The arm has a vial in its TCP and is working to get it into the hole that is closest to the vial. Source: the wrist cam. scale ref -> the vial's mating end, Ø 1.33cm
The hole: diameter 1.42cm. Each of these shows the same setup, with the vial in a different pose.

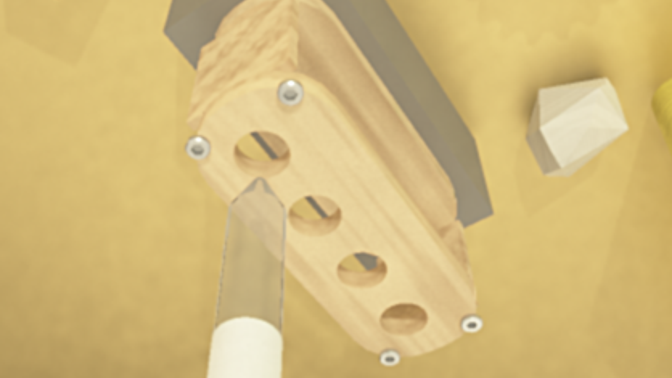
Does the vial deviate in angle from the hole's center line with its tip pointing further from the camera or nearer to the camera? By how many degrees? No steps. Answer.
0 degrees
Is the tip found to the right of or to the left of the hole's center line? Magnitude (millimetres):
0 mm
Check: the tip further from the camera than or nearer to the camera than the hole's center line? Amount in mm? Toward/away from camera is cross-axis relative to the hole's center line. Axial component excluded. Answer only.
0 mm

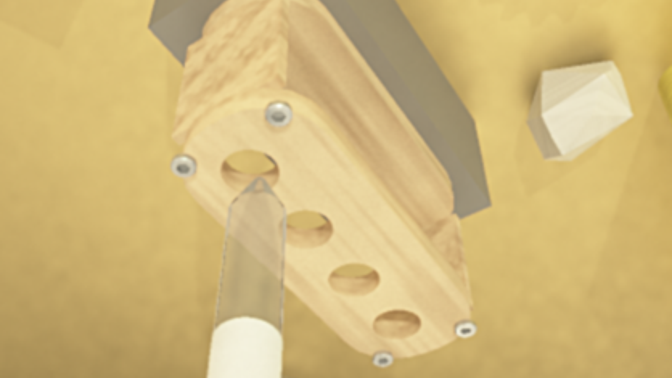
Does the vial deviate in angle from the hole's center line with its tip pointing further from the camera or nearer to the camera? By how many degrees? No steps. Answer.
Further, 5 degrees
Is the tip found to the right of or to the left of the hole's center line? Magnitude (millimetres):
Right, 2 mm
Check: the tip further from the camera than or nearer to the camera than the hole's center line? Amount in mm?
Further, 1 mm

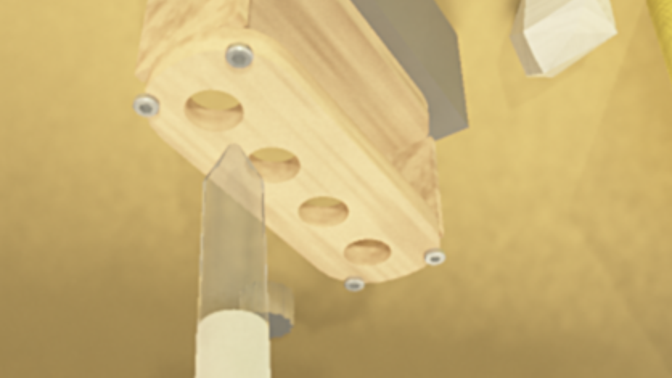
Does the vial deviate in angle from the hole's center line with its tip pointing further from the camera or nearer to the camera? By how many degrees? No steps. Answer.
Further, 6 degrees
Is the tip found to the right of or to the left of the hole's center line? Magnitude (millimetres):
Right, 5 mm
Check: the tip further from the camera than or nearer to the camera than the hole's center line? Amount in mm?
Nearer, 1 mm

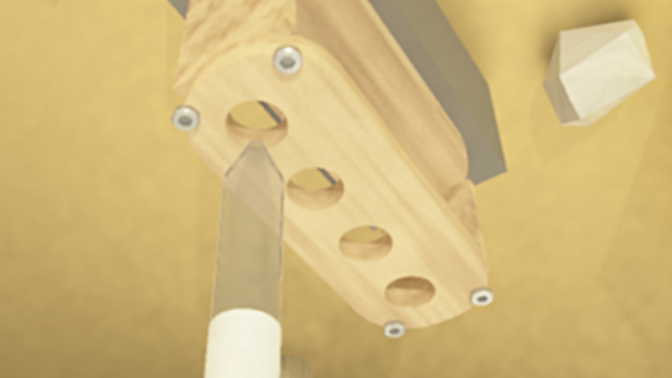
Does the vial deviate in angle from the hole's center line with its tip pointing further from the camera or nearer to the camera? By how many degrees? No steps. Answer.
Nearer, 2 degrees
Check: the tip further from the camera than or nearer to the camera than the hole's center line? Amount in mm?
Further, 5 mm

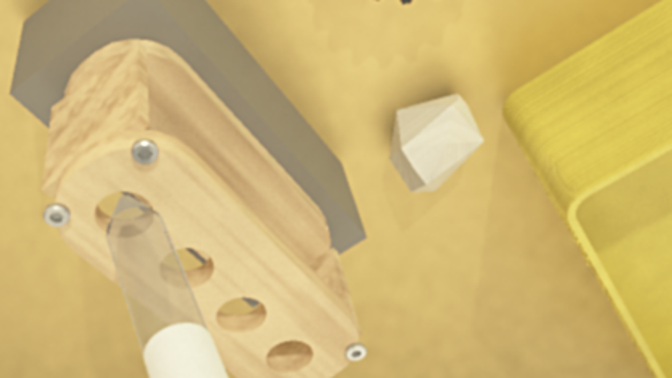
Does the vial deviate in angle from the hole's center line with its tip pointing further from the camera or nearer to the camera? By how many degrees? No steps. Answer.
Further, 2 degrees
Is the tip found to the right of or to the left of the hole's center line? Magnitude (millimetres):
0 mm
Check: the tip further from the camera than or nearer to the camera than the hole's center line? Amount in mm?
Nearer, 6 mm
